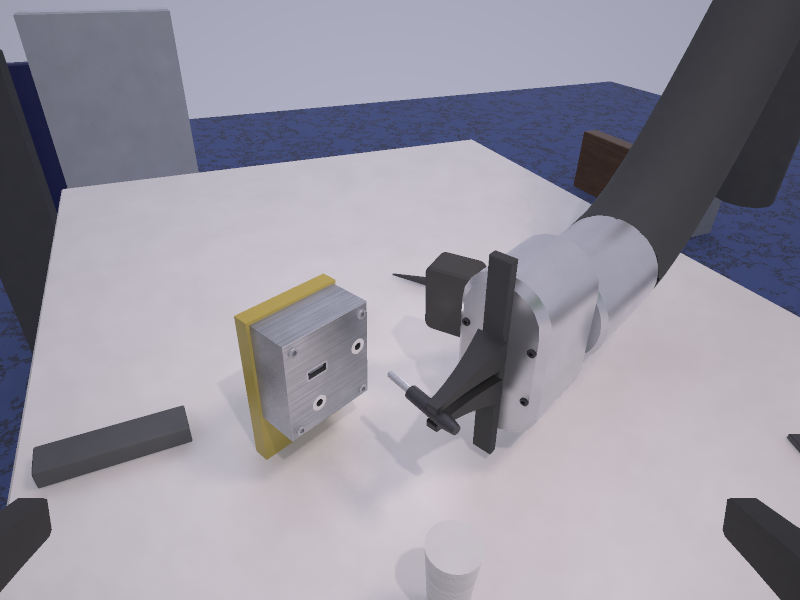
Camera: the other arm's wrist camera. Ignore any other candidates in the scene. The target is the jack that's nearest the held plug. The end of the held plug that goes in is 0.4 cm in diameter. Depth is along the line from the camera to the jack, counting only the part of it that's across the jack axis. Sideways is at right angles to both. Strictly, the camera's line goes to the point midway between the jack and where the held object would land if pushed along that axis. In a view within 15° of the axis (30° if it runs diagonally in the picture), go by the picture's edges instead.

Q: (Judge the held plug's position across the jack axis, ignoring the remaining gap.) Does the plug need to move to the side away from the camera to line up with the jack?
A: Yes

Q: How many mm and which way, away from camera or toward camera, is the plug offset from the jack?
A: 3.4 mm toward the camera.

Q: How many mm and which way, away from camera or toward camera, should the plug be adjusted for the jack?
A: 3.4 mm away from the camera.

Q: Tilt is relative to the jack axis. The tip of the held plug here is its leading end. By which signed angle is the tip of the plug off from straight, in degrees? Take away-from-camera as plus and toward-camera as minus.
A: +6°

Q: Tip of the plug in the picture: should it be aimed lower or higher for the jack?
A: lower

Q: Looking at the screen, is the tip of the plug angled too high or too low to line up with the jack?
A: Too high

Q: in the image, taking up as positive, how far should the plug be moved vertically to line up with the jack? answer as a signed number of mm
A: +3.6 mm

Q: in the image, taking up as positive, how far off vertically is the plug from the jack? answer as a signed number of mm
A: -3.6 mm

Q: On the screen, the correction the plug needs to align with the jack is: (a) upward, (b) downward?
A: (a) upward
